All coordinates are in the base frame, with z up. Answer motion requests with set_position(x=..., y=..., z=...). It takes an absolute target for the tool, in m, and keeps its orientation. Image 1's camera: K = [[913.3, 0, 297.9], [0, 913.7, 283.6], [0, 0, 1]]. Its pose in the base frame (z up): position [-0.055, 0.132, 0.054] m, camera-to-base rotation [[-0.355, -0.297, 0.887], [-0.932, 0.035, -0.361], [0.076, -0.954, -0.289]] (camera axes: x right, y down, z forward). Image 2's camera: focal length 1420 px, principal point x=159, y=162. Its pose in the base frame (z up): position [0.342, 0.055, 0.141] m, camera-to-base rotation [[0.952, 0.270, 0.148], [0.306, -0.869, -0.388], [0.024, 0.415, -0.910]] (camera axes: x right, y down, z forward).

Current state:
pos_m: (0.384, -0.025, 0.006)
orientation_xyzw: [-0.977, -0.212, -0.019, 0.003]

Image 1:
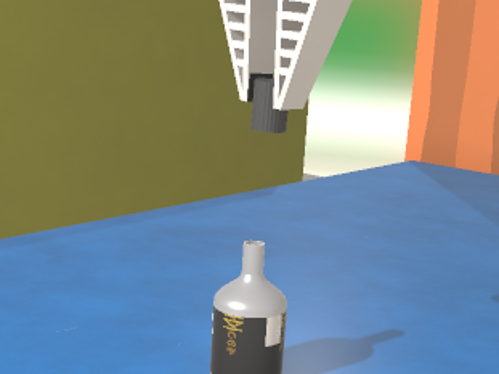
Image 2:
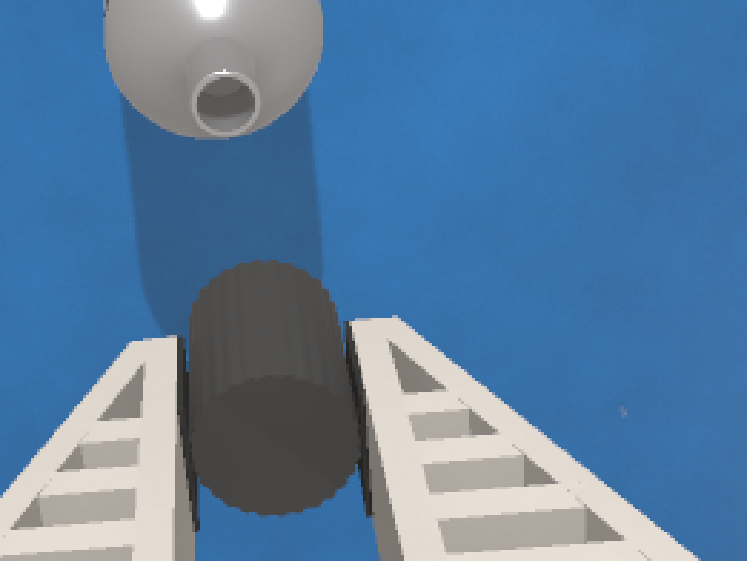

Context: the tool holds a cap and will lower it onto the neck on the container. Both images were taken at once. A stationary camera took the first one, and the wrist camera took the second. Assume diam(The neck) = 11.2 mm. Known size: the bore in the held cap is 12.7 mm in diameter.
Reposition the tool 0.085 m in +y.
set_position(x=0.384, y=0.060, z=0.006)
